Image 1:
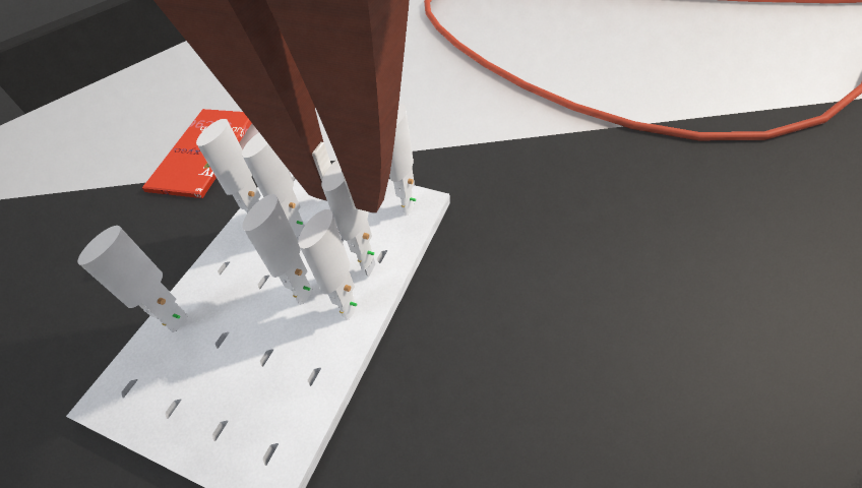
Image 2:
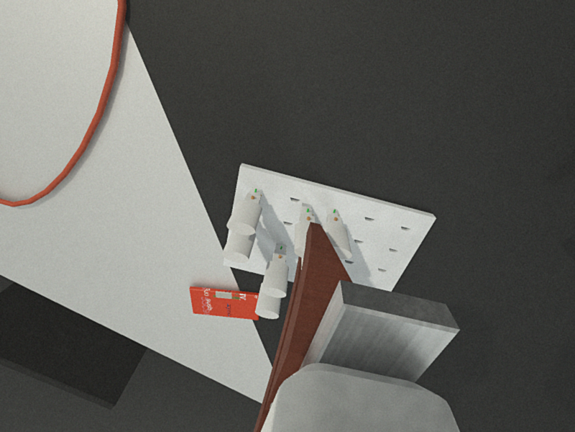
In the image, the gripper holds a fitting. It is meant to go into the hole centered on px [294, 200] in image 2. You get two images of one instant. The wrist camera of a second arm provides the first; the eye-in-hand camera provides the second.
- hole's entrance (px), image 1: (381, 256)
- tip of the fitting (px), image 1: (370, 270)
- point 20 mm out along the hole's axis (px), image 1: (372, 222)
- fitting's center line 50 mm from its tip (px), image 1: (339, 176)
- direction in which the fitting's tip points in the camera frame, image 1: [0.07, 0.57, 0.82]
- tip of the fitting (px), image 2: (306, 204)
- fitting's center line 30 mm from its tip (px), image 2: (307, 229)
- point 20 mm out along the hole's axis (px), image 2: (293, 215)
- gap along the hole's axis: 1.0 mm
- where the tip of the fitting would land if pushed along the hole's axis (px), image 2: (306, 204)
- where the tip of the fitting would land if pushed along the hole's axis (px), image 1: (370, 271)

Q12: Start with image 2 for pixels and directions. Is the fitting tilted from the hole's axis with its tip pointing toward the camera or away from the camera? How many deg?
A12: away, 0.7°

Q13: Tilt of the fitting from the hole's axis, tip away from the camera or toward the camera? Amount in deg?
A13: away, 0.7°

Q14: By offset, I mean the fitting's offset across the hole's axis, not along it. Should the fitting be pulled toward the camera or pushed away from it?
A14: pulled

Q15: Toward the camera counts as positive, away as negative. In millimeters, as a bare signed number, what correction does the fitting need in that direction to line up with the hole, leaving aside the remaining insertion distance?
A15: 2.4

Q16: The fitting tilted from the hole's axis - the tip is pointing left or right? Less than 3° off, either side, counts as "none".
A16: none

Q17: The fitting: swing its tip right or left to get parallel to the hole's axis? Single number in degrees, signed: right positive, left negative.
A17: +2.4

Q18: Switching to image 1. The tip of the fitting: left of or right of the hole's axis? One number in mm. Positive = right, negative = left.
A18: -5.5
